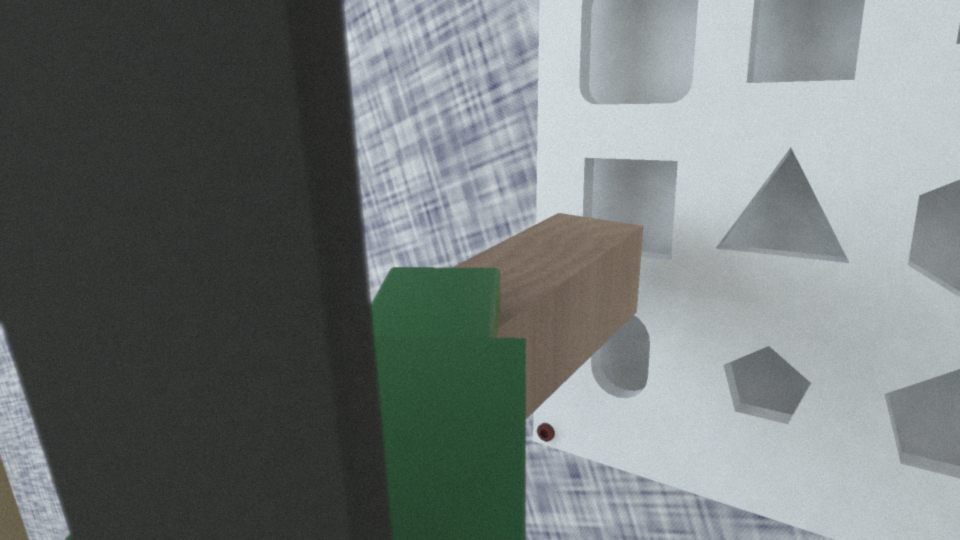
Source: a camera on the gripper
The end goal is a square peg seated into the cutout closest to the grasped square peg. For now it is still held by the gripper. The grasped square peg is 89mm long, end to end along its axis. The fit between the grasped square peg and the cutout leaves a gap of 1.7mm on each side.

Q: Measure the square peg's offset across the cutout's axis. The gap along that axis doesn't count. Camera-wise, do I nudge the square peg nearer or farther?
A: nearer
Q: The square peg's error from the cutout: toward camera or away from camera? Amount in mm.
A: Away from camera, 6.2 mm.
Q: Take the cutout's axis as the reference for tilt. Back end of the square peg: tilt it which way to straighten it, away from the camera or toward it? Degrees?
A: Toward the camera, 3°
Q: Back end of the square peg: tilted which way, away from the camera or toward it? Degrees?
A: Away from the camera, 3°
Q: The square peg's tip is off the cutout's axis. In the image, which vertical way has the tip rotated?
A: Up
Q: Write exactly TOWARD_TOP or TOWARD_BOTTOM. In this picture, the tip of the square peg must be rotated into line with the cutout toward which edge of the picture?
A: TOWARD_BOTTOM
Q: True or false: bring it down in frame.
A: False
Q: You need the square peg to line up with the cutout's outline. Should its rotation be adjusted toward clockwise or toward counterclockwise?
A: It should be adjusted toward counterclockwise.
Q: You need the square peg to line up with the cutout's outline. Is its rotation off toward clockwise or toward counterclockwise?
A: It's off toward clockwise.
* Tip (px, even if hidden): (598, 260)
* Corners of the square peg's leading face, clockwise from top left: (564, 216), (640, 228), (634, 305), (561, 289)
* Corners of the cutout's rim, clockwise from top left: (584, 157), (677, 160), (671, 260), (581, 249)
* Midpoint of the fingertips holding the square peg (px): (448, 359)
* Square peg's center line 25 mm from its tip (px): (557, 290)
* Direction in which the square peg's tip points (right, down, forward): [0.57, -0.31, 0.76]
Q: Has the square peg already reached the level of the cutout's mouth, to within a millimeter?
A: No
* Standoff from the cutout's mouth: 16.9 mm
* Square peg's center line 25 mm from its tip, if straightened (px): (556, 279)
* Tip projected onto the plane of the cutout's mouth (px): (622, 249)
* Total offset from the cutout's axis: 12.9 mm
